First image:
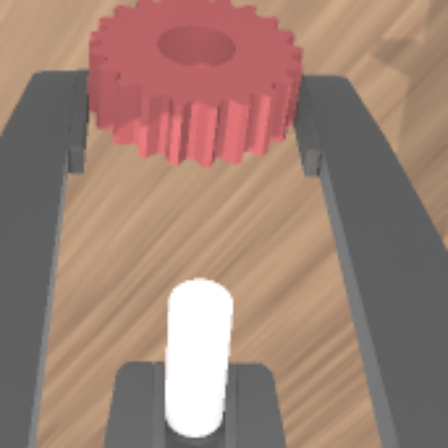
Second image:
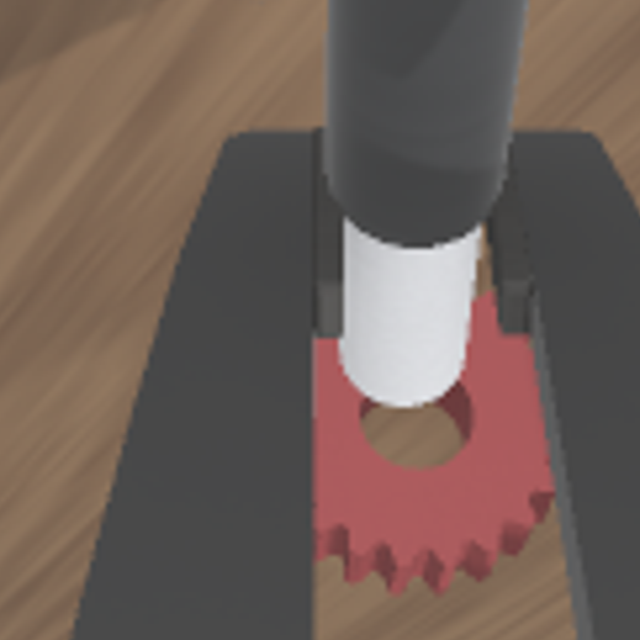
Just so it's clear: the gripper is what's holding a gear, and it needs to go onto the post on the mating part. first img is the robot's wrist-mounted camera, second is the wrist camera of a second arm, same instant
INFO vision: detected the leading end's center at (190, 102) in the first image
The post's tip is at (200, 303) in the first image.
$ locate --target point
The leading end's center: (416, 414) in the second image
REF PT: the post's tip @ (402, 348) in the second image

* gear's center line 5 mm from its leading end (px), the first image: (193, 72)
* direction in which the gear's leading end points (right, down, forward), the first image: [-0.06, 0.83, 0.55]
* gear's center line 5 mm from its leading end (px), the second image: (412, 433)
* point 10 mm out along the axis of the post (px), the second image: (398, 403)
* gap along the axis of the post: 31.0 mm
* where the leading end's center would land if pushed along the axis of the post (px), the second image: (431, 251)
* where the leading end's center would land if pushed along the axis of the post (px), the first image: (182, 261)
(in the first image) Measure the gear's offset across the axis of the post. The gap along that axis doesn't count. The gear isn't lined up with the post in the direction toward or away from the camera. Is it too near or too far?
Too far
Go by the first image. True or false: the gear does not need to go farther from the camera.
True
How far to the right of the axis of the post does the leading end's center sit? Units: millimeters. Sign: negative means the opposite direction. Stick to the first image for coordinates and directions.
-3.1
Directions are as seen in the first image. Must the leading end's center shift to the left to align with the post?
no
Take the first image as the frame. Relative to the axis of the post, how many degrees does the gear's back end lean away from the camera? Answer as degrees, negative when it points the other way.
+4
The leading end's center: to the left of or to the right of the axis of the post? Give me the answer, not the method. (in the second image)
right
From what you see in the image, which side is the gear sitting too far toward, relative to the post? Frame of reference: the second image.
The right
